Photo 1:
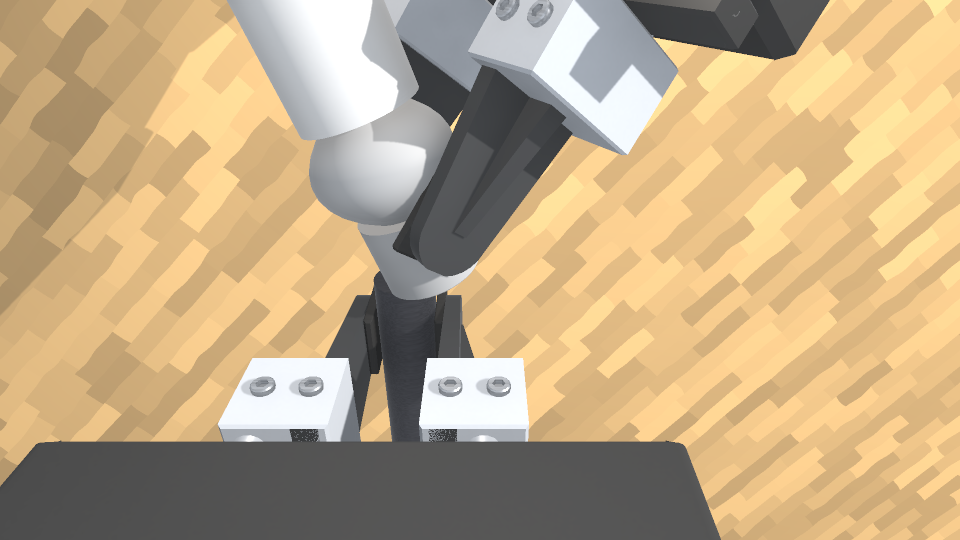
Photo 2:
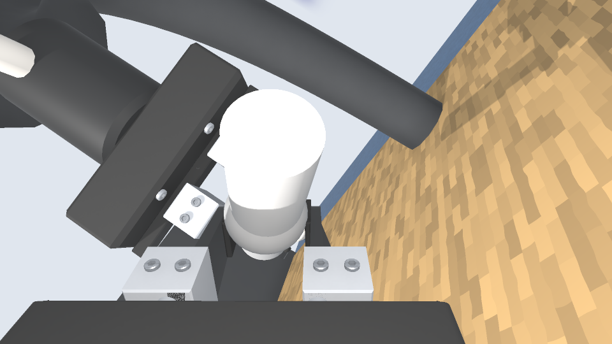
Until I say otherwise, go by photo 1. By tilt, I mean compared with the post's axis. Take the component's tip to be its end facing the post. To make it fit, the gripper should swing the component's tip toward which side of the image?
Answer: Left

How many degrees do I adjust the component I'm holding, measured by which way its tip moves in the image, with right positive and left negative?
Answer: -19°

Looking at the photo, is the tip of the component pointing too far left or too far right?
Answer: It's pointing too far right.

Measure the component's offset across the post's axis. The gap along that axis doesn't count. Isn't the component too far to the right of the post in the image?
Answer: Yes

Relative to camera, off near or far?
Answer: Near

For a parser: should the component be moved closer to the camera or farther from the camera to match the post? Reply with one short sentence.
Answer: It should be moved farther from the camera.
